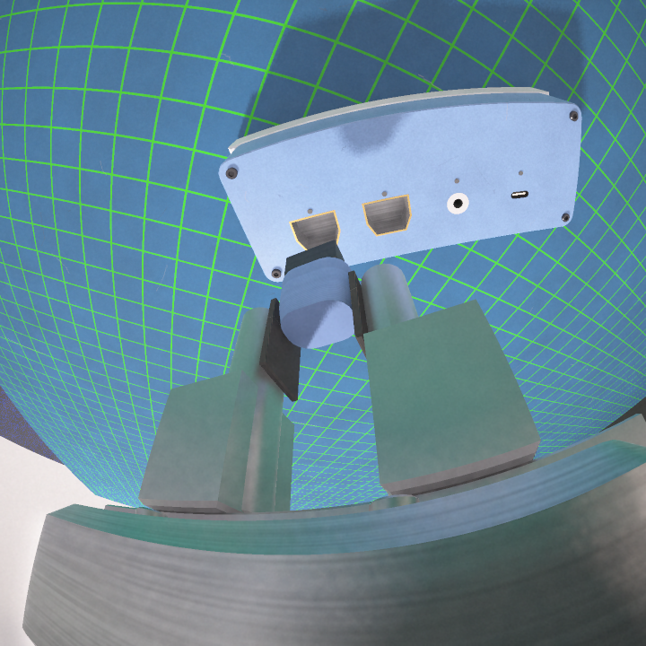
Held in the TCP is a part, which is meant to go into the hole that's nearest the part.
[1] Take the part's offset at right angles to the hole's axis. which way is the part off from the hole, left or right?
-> right

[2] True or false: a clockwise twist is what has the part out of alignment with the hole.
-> False

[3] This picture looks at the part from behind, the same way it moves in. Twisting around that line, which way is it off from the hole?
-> Counterclockwise.

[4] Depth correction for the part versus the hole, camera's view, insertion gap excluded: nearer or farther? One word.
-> farther

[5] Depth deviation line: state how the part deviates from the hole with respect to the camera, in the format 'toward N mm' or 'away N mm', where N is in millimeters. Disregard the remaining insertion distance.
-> toward 3.8 mm
